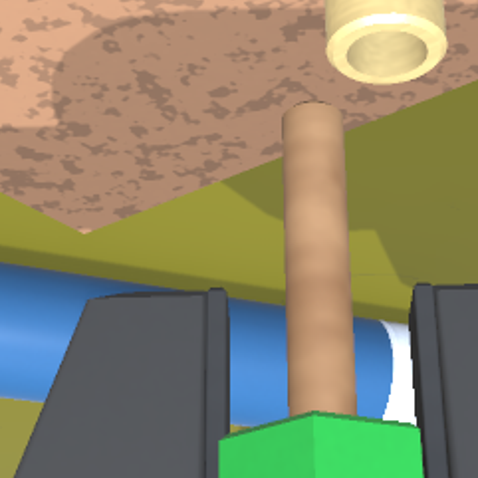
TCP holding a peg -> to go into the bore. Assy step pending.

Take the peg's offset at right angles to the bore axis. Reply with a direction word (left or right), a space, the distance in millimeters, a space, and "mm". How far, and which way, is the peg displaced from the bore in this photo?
left 5 mm
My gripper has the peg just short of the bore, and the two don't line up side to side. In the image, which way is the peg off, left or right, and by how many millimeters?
Left, 5 mm
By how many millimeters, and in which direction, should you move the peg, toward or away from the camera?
6 mm toward the camera
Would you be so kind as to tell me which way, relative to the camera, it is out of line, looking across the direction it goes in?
Away from the camera
